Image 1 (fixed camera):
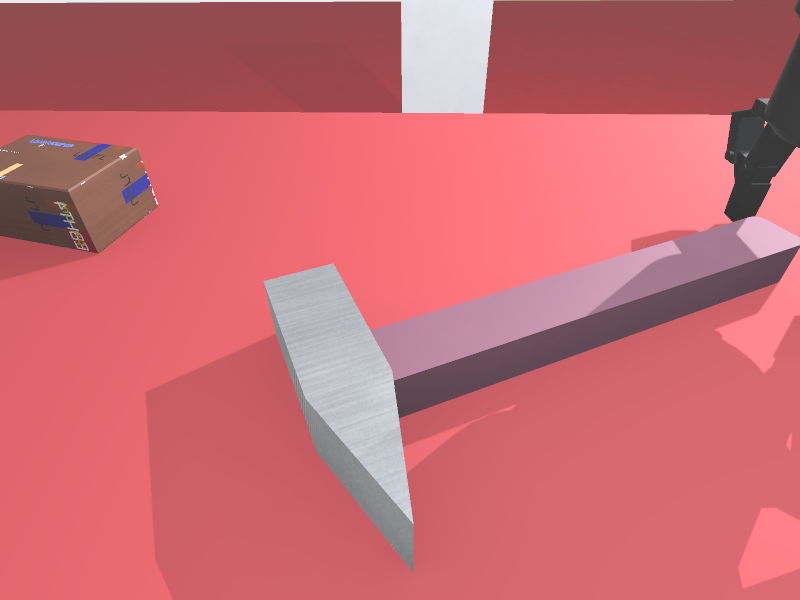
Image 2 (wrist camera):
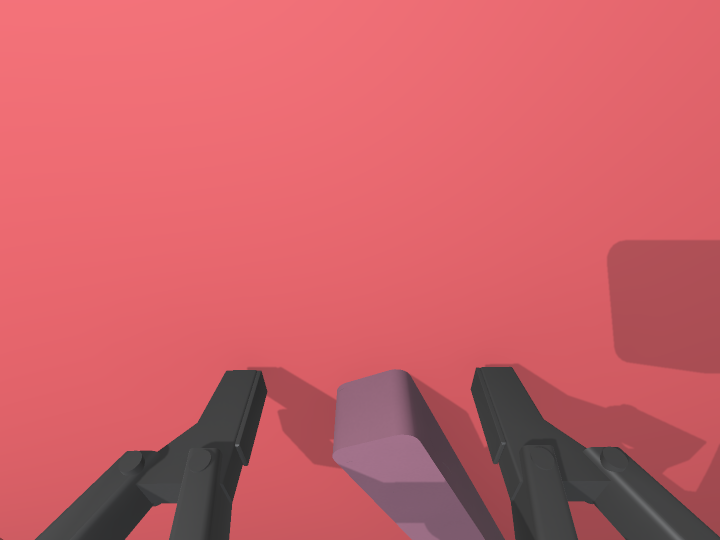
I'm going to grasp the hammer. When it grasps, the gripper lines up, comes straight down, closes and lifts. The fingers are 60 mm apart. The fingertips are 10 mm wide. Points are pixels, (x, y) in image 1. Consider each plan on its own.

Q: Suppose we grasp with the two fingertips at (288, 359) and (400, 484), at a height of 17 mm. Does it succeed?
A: No

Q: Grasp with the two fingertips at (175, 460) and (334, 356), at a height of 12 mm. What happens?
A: A finger hits the hammer on the way in.
